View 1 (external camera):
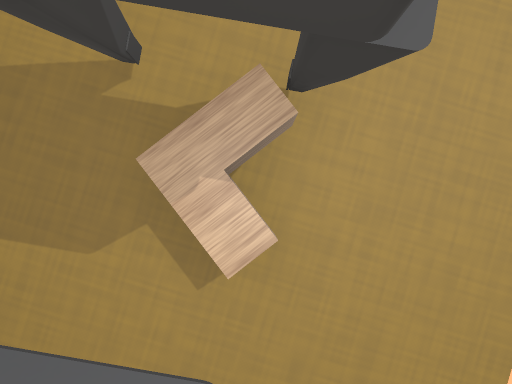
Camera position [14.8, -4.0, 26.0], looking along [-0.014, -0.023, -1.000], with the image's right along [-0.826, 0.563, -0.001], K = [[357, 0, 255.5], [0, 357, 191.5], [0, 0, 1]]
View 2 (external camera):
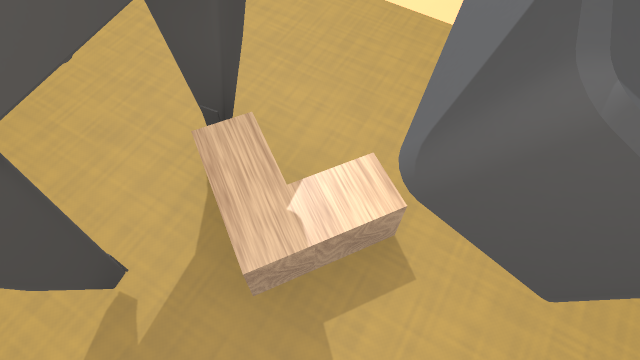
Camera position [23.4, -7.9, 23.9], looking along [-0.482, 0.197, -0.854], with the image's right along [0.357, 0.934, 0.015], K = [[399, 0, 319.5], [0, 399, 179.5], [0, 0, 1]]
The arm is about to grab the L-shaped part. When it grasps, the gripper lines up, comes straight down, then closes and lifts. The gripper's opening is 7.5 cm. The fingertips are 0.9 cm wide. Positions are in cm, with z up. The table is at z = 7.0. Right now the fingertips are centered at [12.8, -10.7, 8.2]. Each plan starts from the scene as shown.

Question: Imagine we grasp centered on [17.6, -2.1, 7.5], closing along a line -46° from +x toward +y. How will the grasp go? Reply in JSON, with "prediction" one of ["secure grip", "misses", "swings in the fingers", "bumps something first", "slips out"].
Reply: {"prediction": "slips out"}

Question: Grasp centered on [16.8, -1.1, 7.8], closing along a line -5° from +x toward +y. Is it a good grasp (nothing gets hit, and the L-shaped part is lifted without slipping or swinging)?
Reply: No.

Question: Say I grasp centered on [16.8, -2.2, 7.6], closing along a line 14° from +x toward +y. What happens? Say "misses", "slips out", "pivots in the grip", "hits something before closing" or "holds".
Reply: holds

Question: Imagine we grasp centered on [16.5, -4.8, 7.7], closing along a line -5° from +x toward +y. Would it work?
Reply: Yes

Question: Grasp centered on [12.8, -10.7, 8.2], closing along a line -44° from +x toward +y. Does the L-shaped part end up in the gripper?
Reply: No

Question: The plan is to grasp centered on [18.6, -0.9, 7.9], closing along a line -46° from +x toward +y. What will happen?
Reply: The fingers miss it, and close on air.
